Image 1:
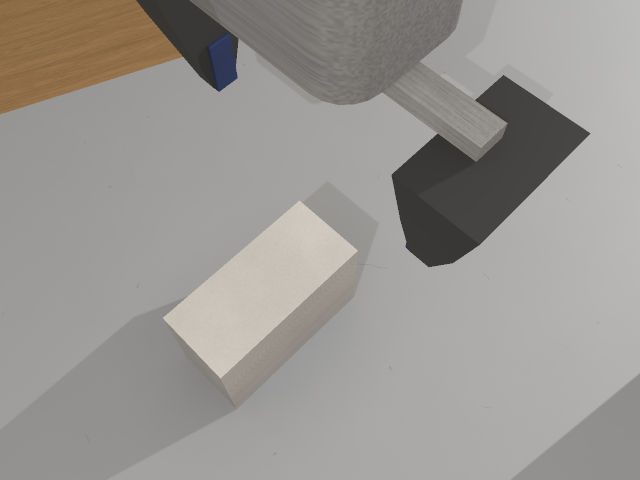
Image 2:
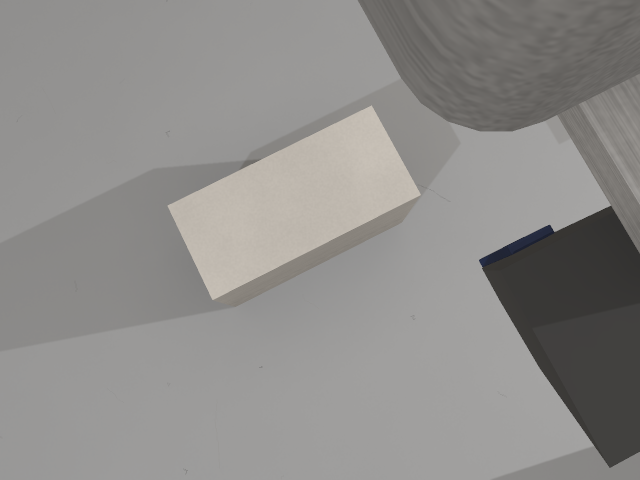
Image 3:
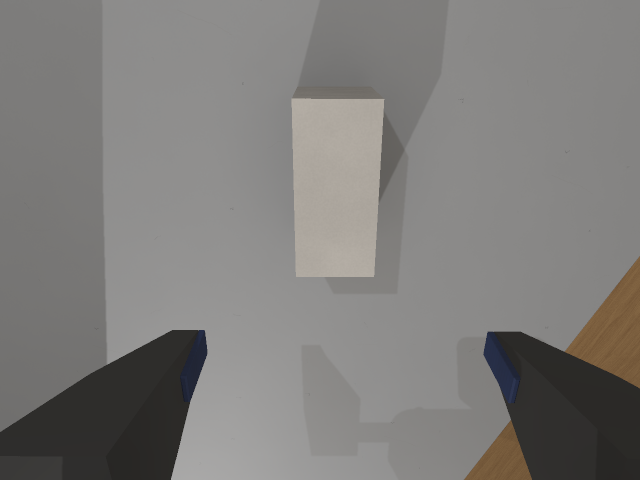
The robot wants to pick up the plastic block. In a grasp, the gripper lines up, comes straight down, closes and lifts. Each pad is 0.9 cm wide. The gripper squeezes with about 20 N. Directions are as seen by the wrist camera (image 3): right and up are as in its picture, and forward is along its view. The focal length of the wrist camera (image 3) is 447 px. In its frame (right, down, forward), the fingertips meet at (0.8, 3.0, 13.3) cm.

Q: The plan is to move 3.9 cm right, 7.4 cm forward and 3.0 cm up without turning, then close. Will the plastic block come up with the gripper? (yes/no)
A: no

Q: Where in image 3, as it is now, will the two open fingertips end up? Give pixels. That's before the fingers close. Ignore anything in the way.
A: (330, 239) and (510, 240)

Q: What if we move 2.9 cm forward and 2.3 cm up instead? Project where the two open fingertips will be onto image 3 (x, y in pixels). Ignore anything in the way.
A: (227, 260) and (455, 261)
